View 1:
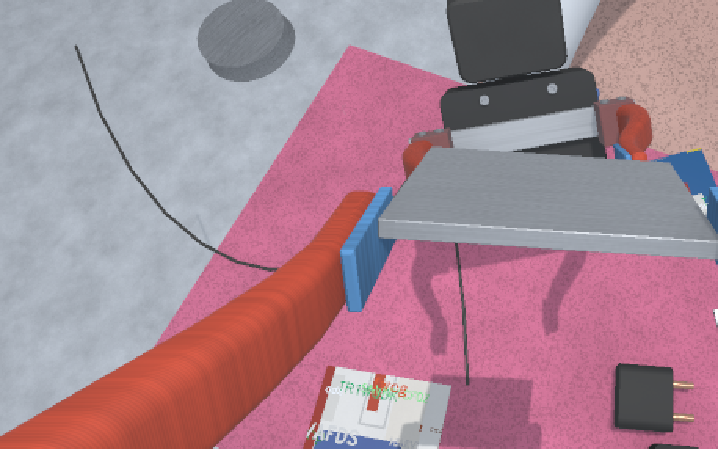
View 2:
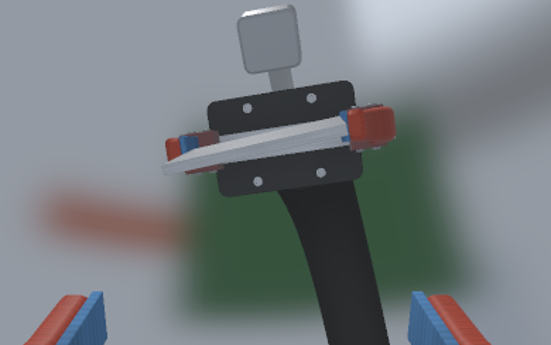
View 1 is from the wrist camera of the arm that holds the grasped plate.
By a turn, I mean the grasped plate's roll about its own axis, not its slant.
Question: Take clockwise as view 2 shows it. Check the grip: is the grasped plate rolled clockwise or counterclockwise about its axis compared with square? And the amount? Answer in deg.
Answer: Counterclockwise, 4.0 degrees

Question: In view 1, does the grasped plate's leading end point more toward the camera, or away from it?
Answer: Away

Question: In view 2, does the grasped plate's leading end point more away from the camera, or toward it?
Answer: Toward
